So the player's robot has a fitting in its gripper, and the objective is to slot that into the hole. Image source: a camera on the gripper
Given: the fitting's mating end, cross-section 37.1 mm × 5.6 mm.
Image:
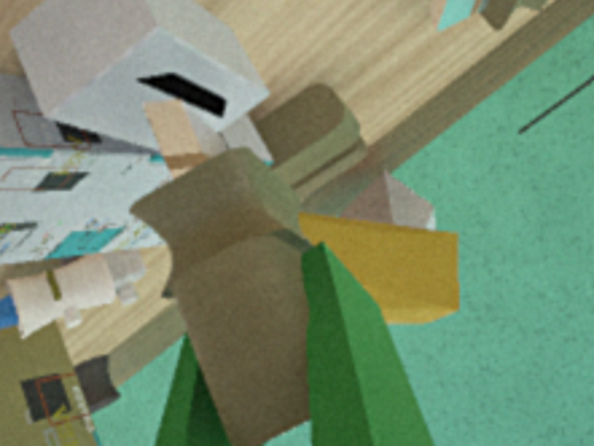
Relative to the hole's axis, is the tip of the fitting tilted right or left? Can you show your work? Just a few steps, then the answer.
Tip at (191,125)
50 mm back along its center line: (294,355)
If it were straight, that would be at (307,348)
The difference has a component of 14.0 px left
At about 5.66 px/mm, that's 14.0 / 5.66 = 2.5 mm
Its tail end leans asin(2.5 / 50) = 3° that way, so its tip points right
Final answer: right
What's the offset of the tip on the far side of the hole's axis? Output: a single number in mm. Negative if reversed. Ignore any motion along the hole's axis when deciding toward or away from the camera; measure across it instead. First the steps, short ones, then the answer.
Tip at (191,125), hole at (193,94)
Gap along the axis ≈ 9.8 mm
Pushed straight in, it lands at (172,89)
Its miss has a component of 14.1 px toward the camera
Scale that way ≈ 2.2 px/mm
Offset = 14.1 / 2.2 = 6.4 mm
Final answer: -6.4
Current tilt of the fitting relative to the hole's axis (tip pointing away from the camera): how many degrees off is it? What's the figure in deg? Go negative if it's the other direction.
+1
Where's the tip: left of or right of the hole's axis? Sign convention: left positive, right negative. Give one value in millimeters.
+3.5
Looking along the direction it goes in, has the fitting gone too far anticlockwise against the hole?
No
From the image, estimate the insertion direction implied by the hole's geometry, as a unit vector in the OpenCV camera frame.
[-0.46, -0.80, 0.39]
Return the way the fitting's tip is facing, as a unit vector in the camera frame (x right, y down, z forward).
[-0.41, -0.81, 0.41]
